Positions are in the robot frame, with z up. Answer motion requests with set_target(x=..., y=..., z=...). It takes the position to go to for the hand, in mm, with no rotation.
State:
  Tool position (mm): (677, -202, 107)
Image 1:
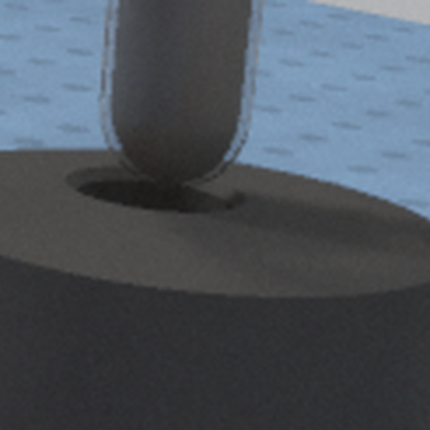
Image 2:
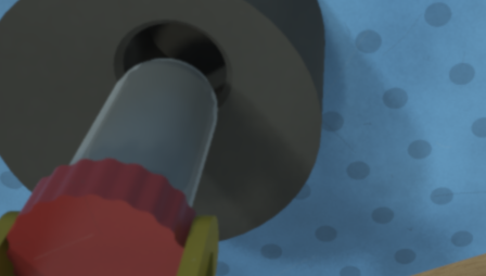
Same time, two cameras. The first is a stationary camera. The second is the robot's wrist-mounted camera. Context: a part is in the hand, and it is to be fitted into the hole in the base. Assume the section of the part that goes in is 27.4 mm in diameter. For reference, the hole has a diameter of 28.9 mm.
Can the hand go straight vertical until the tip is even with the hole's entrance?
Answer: set_target(x=677, y=-202, z=106)
